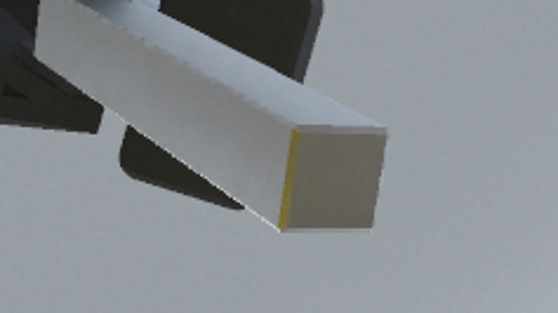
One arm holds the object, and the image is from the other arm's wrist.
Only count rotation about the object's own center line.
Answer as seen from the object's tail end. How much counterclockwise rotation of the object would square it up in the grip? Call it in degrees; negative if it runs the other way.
10
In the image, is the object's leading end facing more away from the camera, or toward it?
toward
